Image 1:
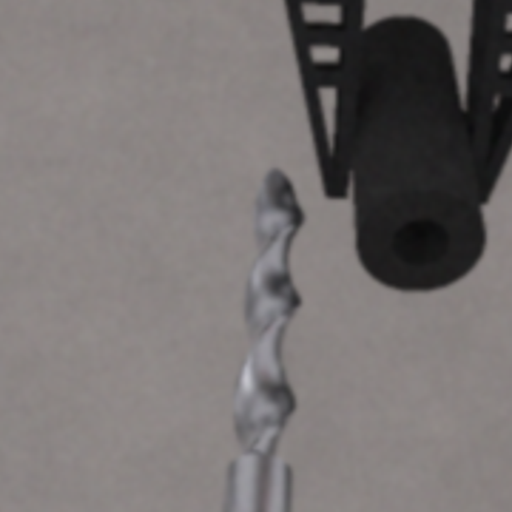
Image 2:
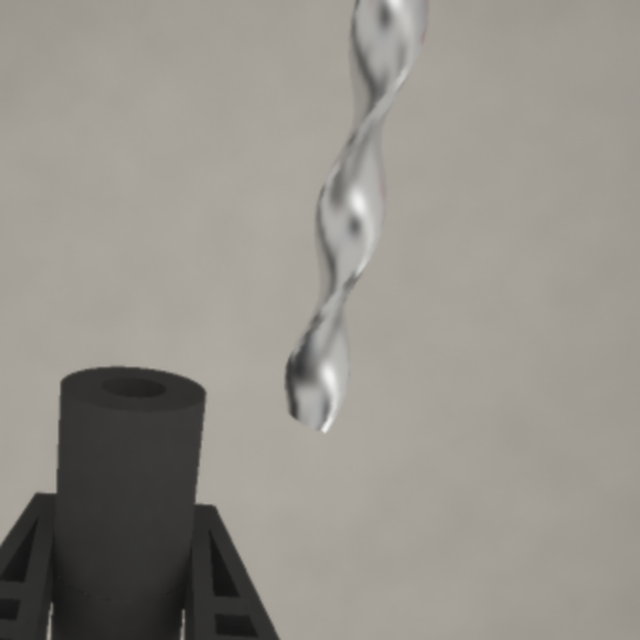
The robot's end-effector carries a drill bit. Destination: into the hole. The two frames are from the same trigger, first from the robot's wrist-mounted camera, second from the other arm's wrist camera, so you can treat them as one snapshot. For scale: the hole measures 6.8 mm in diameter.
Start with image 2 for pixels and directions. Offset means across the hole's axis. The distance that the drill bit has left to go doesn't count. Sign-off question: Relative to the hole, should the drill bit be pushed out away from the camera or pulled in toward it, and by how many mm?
Out away from the camera, 5 mm
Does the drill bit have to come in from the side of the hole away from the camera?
No
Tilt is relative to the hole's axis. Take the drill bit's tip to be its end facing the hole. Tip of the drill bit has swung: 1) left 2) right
1
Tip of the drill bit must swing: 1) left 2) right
2
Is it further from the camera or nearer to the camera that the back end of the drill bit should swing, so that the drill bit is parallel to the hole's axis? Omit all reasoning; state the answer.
further
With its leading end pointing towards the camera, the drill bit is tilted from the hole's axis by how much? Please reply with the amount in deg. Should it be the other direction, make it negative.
-2
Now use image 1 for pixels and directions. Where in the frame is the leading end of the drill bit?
[281, 189]
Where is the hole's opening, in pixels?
[420, 243]
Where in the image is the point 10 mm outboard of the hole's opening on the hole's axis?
[427, 299]
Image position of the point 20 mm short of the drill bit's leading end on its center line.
[273, 300]
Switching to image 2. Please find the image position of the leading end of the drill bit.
[307, 419]
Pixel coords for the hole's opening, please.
[133, 387]
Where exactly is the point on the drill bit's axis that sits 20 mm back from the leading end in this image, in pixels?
[352, 201]
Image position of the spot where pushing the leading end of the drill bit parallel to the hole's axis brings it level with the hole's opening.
[307, 421]
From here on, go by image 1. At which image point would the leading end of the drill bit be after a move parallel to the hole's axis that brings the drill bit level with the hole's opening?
[281, 187]
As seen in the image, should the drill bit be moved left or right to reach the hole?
Right
